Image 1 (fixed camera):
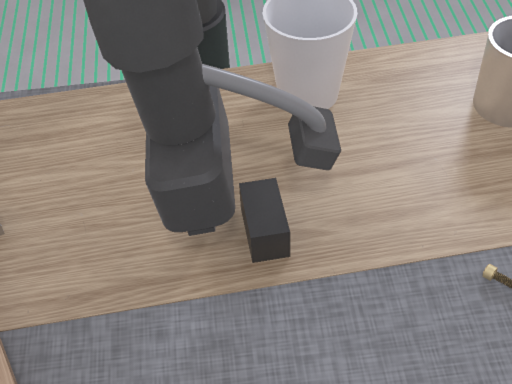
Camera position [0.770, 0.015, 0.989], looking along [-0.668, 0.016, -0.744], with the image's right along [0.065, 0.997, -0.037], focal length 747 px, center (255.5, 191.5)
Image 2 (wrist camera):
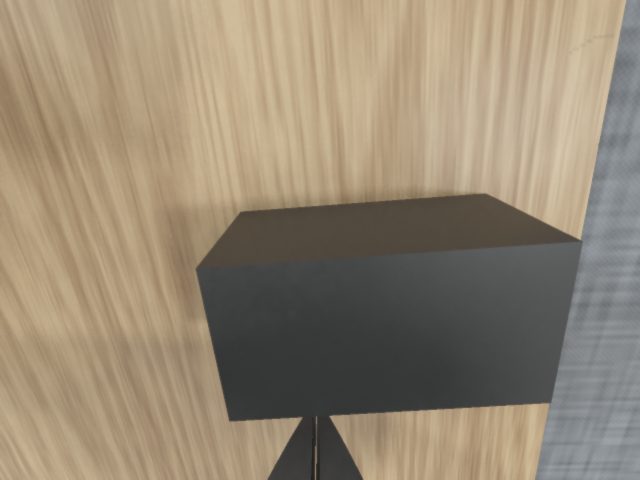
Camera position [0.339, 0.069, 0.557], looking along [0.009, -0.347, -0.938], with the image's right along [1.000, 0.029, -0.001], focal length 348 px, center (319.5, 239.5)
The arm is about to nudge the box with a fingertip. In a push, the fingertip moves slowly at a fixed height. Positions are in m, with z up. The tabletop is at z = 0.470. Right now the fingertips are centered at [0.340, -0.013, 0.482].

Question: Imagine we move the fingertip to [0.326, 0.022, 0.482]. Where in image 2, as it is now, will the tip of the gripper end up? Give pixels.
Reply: [262, 313]

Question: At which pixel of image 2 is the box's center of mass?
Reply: [373, 293]

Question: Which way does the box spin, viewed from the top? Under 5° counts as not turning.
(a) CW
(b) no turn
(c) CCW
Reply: a

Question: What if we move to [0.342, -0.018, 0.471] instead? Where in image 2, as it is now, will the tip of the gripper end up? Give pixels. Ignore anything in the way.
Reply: [320, 402]

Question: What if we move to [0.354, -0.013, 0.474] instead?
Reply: [360, 401]
